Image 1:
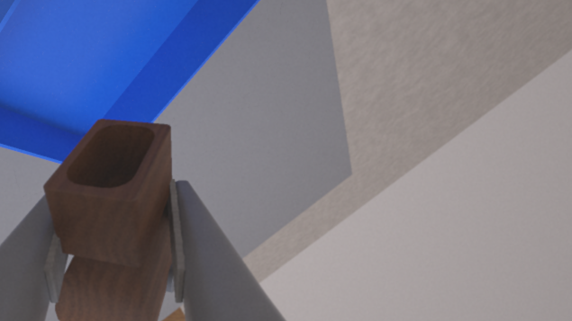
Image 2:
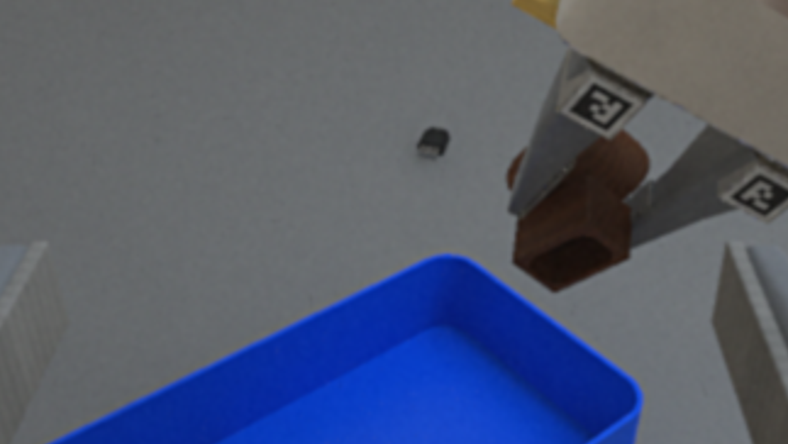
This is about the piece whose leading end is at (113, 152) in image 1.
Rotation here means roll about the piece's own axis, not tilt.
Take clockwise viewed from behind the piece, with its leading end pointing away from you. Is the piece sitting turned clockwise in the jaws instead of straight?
No
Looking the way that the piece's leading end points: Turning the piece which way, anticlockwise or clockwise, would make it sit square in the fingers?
Clockwise
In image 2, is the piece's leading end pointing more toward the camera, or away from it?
Toward
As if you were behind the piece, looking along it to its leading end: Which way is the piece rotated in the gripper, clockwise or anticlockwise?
Anticlockwise
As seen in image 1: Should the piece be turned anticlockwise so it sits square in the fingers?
Yes
